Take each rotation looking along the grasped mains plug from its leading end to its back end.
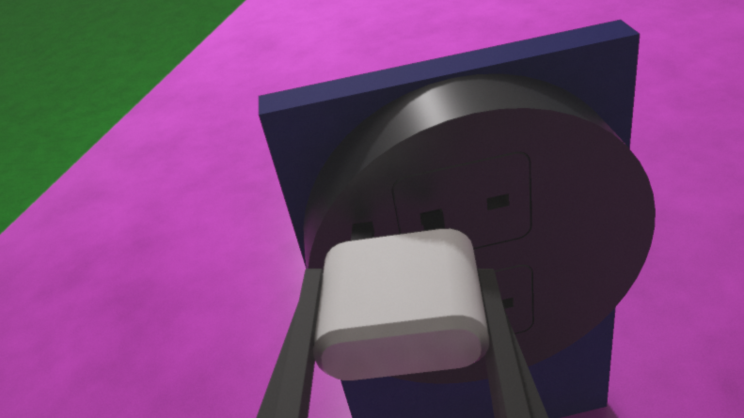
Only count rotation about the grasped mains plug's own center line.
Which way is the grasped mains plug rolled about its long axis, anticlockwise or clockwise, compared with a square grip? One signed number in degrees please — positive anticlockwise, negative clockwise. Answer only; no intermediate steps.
-10

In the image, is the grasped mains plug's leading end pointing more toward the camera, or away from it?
away
